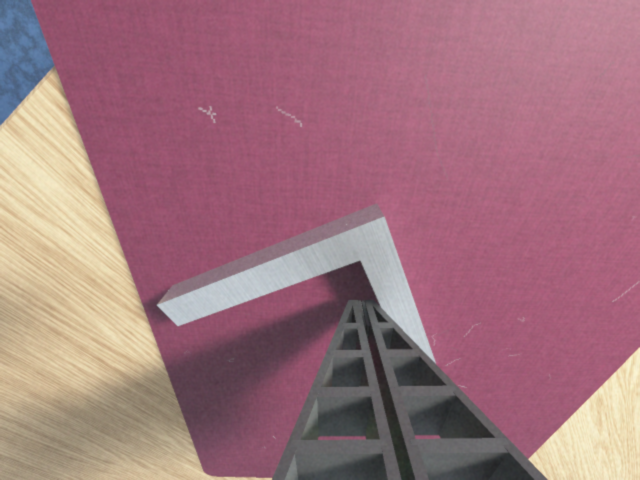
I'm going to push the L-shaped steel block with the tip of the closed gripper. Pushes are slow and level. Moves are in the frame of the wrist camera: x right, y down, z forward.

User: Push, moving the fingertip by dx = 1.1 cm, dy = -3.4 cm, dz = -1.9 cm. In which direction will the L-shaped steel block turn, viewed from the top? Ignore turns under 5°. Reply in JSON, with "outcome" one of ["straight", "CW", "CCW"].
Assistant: {"outcome": "CCW"}

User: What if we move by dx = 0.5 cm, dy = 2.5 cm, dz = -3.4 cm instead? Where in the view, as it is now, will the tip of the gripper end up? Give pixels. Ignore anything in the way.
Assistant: (388, 396)
